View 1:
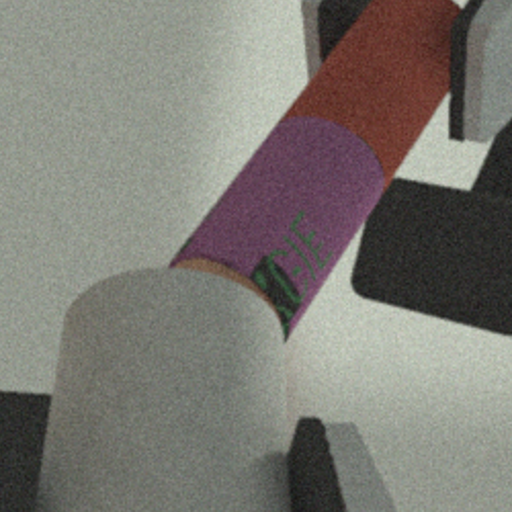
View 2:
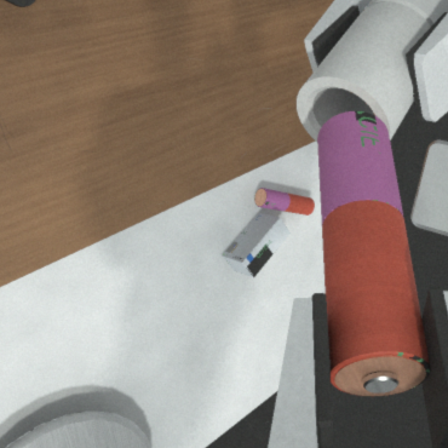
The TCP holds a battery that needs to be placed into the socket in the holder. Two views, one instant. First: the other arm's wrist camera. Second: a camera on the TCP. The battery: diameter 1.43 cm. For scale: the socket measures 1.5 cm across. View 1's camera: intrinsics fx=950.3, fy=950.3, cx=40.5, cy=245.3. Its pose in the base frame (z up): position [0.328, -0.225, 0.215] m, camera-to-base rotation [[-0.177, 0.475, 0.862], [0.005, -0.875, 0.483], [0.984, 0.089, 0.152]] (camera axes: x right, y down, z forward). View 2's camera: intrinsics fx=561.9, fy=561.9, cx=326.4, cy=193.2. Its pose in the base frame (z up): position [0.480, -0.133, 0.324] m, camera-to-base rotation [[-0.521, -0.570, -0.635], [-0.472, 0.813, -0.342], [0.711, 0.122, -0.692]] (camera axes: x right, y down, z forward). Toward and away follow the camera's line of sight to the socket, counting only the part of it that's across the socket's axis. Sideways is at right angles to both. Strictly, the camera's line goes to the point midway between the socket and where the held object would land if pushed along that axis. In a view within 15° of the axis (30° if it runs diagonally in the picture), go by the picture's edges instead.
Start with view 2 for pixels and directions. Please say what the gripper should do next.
Tilt the battery's back end 25.4° left and 13.9° to the far side, pivoting on its tip. Shift the battery 3.8 mm left and 3.6 mm to the far side. Then slide it straight in.
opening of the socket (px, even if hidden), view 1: [171, 340]
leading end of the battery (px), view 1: [224, 305]
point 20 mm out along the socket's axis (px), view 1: [179, 199]
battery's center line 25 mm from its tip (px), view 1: [331, 154]
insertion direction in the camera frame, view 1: [-0.14, 0.73, -0.67]
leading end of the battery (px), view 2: [352, 137]
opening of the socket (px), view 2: [342, 120]
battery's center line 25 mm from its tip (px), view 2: [364, 236]
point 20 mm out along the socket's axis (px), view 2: [297, 184]
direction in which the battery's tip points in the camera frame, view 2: [-0.05, -0.74, 0.67]
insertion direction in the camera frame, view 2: [0.44, -0.69, 0.58]
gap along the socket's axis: 5.5 mm
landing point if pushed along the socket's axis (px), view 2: [363, 120]
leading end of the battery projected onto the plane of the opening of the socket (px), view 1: [223, 348]
